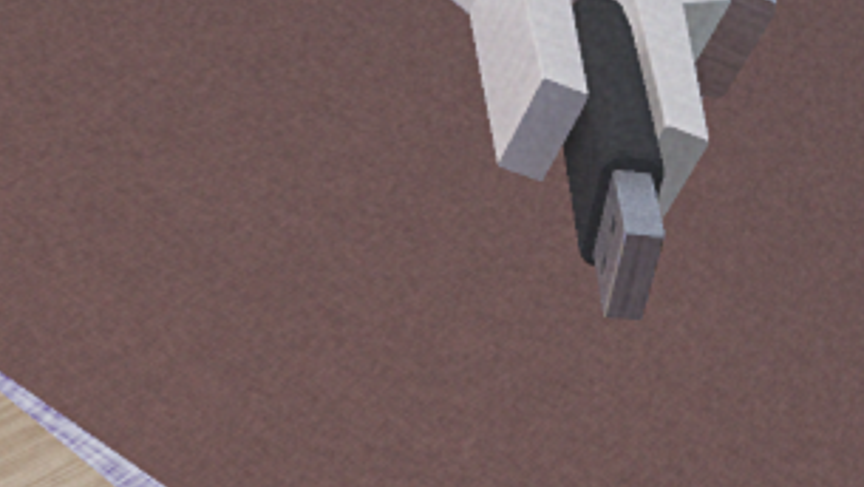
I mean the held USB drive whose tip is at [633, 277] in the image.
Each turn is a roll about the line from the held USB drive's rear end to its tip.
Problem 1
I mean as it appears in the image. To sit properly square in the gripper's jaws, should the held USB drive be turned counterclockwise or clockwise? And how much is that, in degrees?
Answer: 15° clockwise
